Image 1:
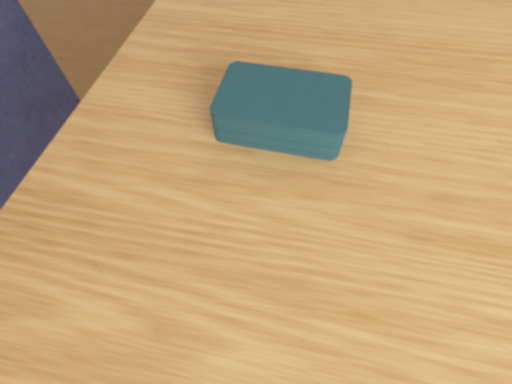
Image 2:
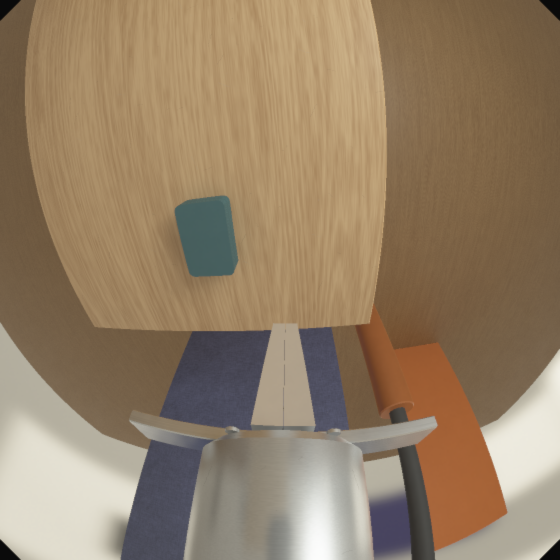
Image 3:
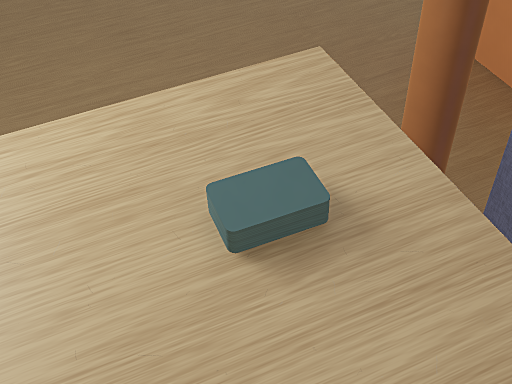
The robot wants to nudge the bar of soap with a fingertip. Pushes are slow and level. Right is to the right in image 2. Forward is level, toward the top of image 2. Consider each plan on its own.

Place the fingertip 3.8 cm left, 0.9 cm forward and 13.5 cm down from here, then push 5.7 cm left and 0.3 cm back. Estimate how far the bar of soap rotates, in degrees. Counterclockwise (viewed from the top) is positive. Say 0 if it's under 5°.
0

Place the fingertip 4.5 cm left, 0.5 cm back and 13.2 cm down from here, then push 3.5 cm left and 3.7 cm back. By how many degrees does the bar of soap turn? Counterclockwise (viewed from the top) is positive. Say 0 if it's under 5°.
-28

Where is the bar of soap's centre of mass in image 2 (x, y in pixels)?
(207, 237)

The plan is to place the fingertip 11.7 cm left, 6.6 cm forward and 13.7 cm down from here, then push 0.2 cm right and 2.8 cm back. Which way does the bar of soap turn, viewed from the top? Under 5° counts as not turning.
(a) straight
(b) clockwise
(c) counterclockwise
c

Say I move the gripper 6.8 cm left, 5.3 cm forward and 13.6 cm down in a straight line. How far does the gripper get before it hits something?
About 14.5 cm

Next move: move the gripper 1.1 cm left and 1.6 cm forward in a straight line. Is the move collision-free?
Yes.
